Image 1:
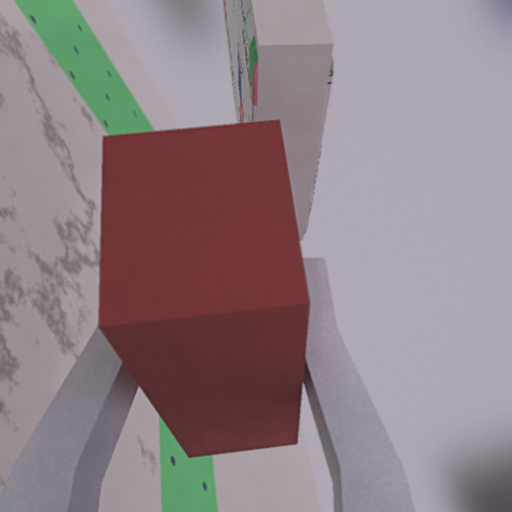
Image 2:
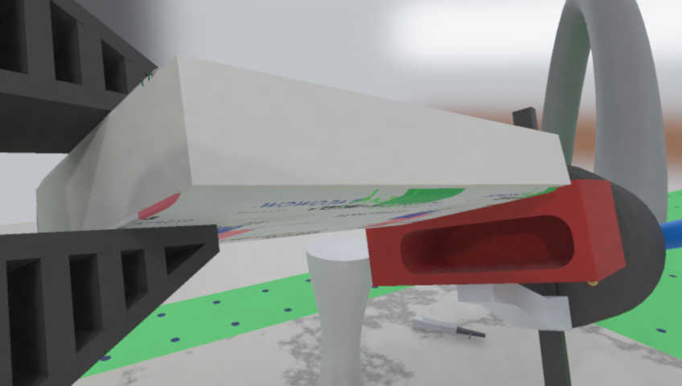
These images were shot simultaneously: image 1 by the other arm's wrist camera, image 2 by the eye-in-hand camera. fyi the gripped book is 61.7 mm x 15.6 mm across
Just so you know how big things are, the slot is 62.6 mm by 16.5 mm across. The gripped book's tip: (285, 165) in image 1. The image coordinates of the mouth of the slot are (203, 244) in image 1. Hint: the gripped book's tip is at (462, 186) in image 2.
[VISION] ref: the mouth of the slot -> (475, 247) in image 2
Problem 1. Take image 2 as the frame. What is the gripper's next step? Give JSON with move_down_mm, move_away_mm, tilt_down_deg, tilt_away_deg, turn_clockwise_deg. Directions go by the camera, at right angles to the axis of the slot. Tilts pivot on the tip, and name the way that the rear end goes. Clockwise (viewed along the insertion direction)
{"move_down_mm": 20.4, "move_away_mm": 6.1, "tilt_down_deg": 0, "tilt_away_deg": -2, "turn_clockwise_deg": 4}
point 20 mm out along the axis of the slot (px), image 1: (198, 175)
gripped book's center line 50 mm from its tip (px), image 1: (261, 24)
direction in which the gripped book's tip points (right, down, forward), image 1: [0.13, 0.87, -0.47]
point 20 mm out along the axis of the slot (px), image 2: (445, 254)
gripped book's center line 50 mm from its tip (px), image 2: (354, 186)
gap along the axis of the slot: 15 mm
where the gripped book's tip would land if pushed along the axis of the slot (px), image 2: (483, 186)
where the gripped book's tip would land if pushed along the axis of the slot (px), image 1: (294, 218)
